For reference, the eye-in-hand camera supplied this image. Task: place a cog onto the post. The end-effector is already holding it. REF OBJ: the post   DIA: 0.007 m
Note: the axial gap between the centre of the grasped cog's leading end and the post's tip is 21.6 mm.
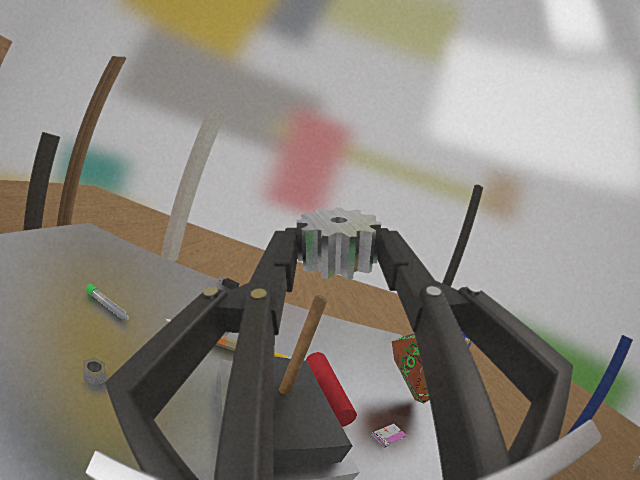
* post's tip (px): [321, 296]
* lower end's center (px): [337, 258]
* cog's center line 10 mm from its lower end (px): [338, 239]
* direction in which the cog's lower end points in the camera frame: [0.00, 0.91, 0.41]
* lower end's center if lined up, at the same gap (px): [336, 257]
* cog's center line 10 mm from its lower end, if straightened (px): [344, 238]
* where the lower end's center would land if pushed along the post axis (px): [322, 298]
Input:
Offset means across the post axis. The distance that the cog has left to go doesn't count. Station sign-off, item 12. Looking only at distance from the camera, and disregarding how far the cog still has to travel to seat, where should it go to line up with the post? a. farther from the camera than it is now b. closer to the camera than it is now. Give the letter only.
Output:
a
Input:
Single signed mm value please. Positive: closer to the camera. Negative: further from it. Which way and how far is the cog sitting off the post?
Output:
2.8
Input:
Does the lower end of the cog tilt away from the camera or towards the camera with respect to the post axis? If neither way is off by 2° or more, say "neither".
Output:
away
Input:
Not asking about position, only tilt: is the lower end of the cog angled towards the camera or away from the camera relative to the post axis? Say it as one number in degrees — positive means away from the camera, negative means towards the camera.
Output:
22
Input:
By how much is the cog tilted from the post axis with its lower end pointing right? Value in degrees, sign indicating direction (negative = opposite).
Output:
16
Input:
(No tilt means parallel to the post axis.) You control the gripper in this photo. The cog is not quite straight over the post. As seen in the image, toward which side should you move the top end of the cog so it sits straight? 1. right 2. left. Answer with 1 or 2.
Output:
1
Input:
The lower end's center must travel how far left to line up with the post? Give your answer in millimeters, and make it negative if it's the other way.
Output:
0.6
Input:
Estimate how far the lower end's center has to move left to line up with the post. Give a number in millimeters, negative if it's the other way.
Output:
0.6
